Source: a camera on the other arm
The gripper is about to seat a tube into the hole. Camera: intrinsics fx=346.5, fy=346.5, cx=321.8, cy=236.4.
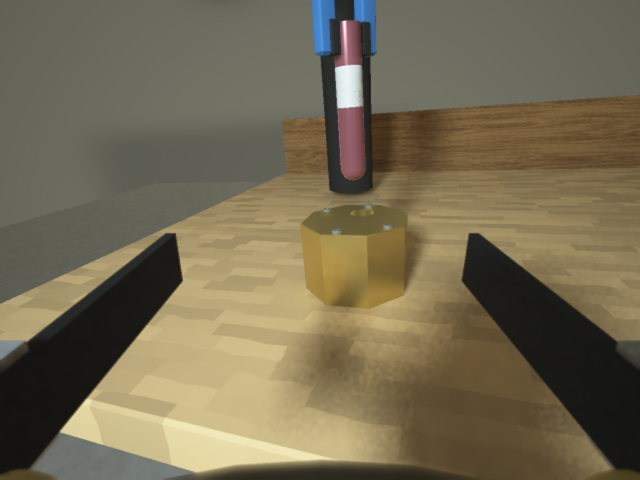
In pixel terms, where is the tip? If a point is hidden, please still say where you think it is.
(353, 179)
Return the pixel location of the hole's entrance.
(361, 212)
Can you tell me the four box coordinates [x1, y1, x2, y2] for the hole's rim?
[349, 209, 373, 216]
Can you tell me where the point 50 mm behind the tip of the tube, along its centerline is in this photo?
(350, 105)
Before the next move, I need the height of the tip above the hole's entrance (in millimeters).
25.9 mm
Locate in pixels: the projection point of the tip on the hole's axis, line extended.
(360, 178)
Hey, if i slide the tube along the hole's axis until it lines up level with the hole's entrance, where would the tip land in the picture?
(355, 214)
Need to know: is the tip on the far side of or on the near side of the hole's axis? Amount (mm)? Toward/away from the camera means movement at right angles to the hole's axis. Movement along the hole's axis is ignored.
Unclear from this view: probably between 13.0 mm to the near side and 2.0 mm to the near side. I'd look again from closer, or from another side.
